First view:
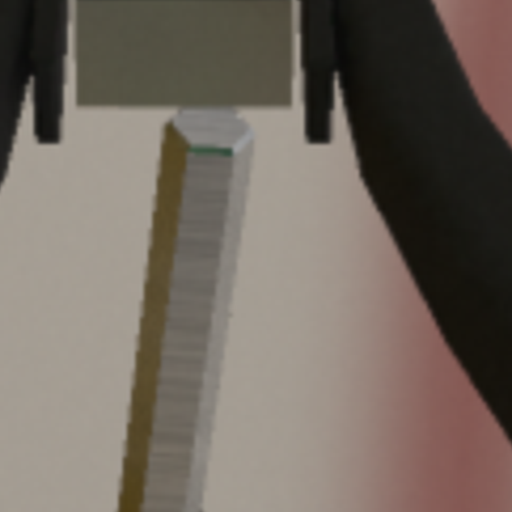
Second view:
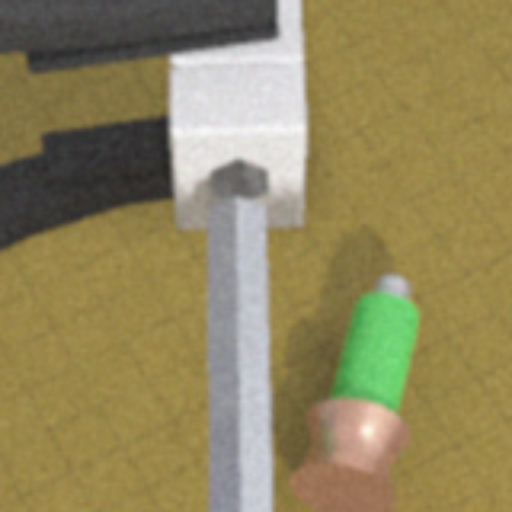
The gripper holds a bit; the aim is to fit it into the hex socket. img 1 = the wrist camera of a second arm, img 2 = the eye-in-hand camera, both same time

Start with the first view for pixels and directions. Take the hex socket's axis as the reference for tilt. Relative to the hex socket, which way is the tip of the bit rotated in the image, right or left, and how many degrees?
Right, 6 degrees
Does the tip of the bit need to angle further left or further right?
Further left
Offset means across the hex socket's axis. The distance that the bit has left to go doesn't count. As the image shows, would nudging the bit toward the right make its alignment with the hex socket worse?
Yes
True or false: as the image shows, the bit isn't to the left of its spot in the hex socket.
True
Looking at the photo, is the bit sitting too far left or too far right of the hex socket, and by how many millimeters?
Too far right, 1.8 mm
